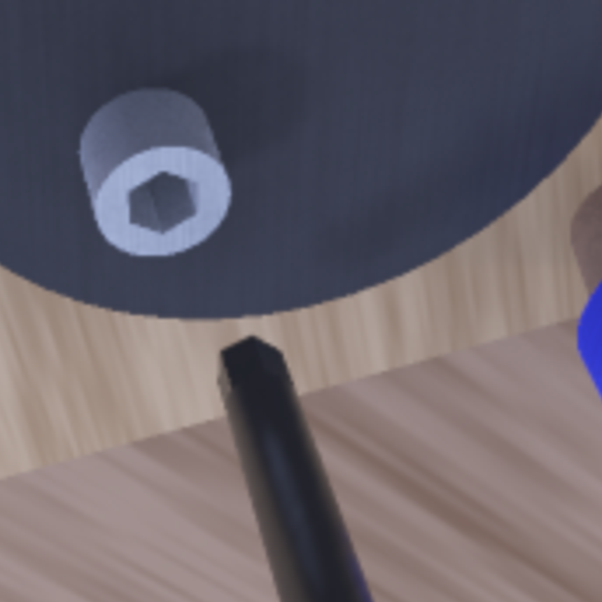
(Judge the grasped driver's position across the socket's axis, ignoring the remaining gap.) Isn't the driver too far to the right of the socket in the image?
Yes
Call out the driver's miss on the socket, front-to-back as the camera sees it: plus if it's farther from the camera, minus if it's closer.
+22.8 mm
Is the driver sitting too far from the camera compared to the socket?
Yes
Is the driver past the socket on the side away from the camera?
Yes
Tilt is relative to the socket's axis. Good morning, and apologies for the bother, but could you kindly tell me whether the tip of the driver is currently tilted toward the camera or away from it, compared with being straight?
Away
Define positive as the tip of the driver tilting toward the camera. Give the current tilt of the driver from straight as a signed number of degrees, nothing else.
-18
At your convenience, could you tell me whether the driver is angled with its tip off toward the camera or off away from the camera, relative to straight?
Away
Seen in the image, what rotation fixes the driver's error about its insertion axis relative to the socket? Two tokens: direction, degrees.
anticlockwise 6
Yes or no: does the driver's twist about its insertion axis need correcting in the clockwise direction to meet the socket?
No
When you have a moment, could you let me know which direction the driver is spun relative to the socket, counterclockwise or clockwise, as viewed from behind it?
Clockwise
